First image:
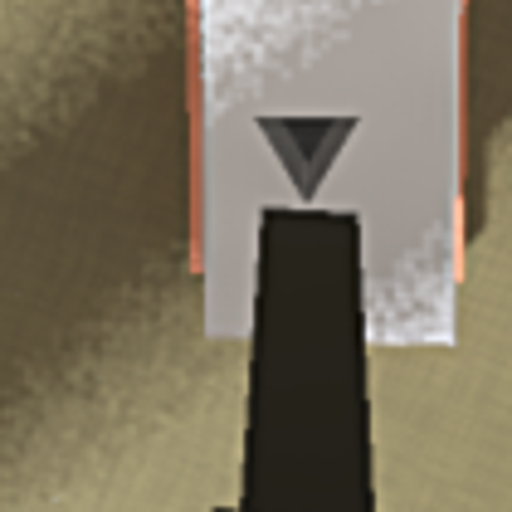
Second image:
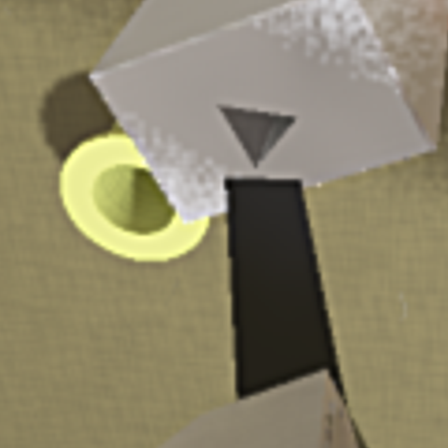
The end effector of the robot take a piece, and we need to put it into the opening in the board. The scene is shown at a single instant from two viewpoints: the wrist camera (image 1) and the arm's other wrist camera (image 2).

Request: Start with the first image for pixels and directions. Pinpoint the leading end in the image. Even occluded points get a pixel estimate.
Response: x=308, y=228
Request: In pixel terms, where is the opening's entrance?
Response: x=306, y=147
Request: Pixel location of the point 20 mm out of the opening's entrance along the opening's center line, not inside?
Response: x=305, y=182
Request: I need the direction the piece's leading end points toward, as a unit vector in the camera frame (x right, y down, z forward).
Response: [0.12, -0.45, 0.88]
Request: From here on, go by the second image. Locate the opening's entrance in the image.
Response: x=256, y=130
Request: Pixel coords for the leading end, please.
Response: x=260, y=195
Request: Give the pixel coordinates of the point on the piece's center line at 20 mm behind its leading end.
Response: x=271, y=285
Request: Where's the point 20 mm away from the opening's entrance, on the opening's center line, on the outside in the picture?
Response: x=222, y=216
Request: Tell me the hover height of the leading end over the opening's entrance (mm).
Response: 18.0 mm
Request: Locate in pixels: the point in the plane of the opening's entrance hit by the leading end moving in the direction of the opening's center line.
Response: x=287, y=119
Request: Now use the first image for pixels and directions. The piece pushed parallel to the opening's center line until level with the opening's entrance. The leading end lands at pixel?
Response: x=309, y=192
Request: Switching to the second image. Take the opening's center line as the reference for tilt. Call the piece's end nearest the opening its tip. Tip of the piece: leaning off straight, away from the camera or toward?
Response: Away
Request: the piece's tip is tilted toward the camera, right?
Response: no
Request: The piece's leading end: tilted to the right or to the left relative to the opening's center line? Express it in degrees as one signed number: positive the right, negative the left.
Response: -14
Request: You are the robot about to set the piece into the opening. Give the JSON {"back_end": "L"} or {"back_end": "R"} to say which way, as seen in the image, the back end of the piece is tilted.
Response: {"back_end": "R"}
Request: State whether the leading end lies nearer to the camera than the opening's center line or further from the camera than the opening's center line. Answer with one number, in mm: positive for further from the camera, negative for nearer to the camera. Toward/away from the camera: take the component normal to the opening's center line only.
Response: -4.4
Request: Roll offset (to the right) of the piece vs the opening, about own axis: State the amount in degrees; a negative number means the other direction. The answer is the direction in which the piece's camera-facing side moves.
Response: 3
